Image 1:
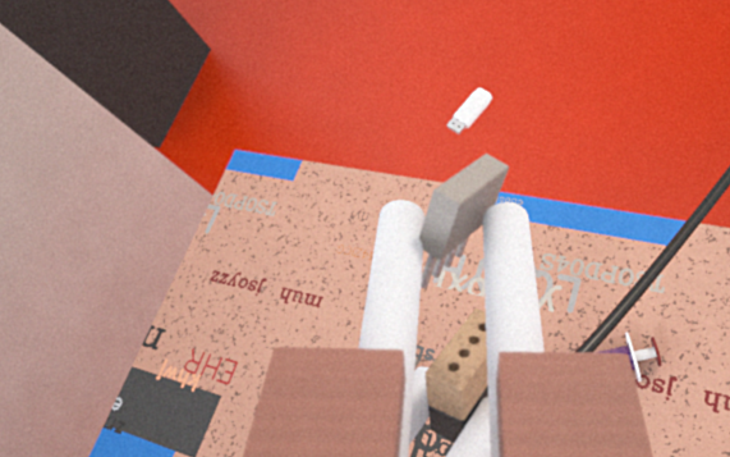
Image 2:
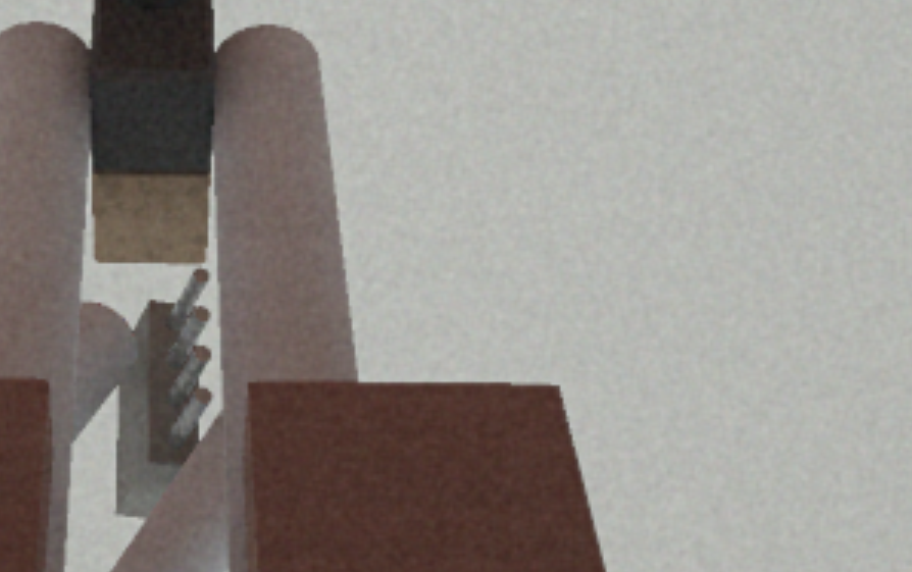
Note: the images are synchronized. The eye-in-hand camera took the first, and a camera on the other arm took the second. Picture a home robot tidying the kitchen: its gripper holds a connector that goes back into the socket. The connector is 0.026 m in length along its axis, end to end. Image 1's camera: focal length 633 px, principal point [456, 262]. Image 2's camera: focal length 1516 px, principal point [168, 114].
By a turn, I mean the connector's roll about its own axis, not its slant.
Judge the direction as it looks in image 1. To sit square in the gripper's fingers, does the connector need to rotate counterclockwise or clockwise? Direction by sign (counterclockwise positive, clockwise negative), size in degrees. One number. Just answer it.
31
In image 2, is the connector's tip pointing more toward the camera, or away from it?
Toward
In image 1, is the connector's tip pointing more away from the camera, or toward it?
Away
